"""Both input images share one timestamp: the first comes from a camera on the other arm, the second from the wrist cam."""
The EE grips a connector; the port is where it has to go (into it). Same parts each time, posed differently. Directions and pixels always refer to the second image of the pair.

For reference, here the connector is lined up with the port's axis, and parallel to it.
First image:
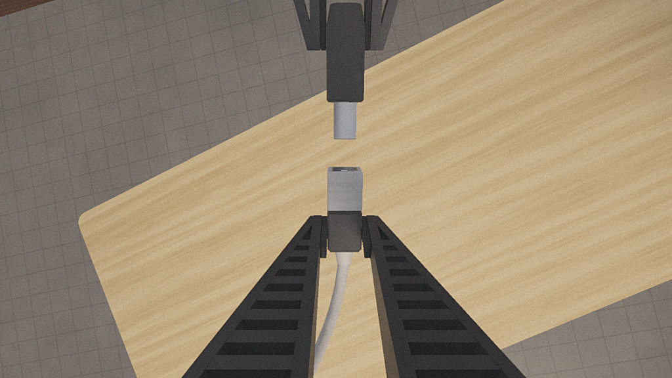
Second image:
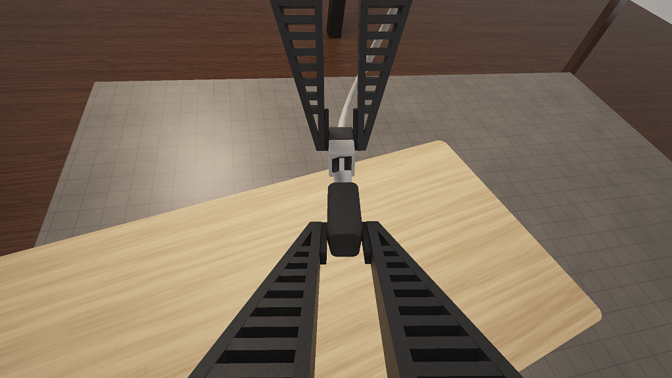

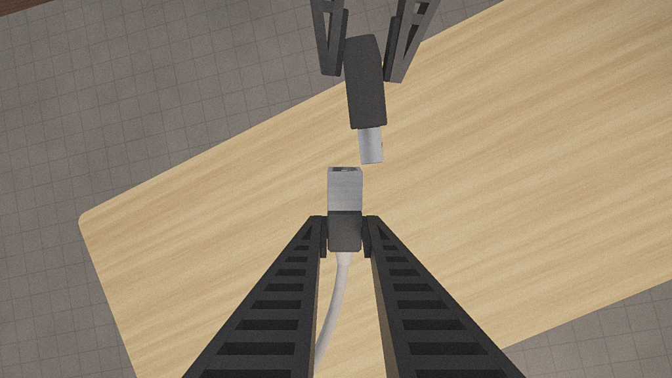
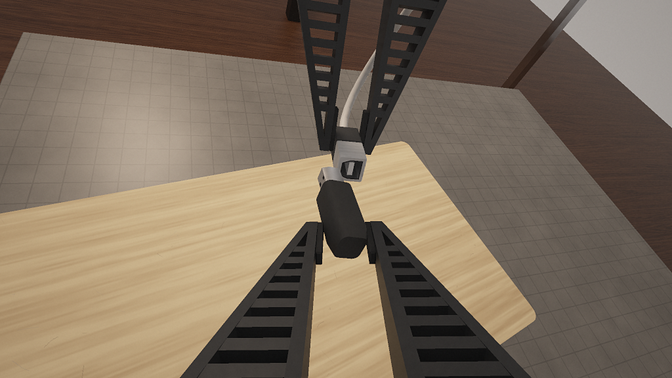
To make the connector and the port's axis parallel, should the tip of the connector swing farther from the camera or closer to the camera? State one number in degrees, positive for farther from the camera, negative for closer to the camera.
+4
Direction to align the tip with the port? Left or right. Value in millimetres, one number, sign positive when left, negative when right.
-9.9
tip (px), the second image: (327, 174)
